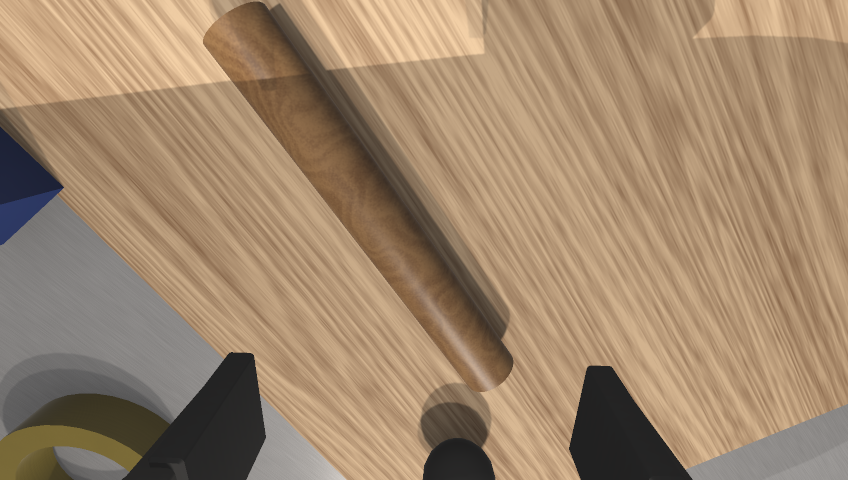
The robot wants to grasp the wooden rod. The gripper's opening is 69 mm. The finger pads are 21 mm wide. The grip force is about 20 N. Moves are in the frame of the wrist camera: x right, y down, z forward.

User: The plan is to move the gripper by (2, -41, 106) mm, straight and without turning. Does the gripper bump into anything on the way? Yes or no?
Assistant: Yes

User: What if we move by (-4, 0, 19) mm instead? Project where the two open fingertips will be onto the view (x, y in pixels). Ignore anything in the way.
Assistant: (277, 368) and (534, 377)

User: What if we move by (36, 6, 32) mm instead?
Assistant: (426, 375) and (657, 384)

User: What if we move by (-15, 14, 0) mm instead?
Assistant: (190, 460) and (505, 472)

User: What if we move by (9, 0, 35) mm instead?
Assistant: (337, 351) and (562, 360)

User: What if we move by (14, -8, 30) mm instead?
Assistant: (350, 329) and (583, 337)

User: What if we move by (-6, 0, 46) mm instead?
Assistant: (300, 342) and (506, 350)
